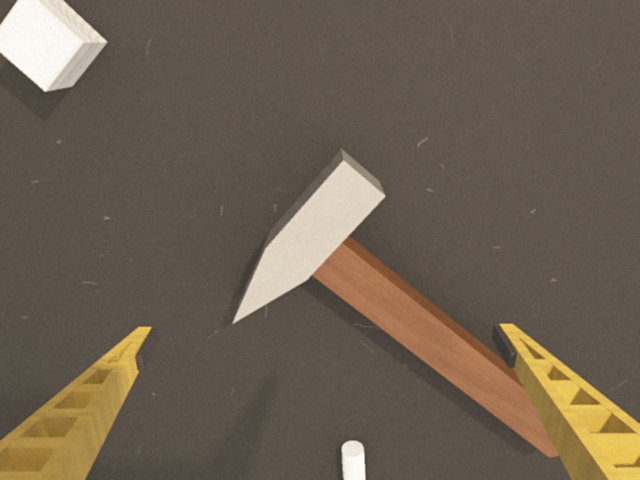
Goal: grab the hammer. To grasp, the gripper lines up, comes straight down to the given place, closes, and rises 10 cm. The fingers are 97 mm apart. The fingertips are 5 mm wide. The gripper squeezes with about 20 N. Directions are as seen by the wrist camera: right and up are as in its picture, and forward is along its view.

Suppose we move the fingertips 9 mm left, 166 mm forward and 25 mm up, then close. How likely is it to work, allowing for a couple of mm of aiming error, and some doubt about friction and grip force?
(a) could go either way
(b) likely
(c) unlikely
a

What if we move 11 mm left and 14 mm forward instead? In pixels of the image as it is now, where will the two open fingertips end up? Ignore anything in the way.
(137, 325) and (441, 323)

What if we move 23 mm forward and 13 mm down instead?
(180, 361) and (469, 358)

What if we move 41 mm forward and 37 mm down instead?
(194, 411) and (454, 409)

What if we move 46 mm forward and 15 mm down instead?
(197, 351) and (451, 349)

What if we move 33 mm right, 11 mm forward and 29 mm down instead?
(274, 418) and (583, 416)

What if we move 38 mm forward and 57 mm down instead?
(191, 469) and (456, 467)

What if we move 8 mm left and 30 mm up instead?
(130, 232) and (463, 229)

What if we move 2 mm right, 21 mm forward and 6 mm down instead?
(186, 338) and (477, 336)
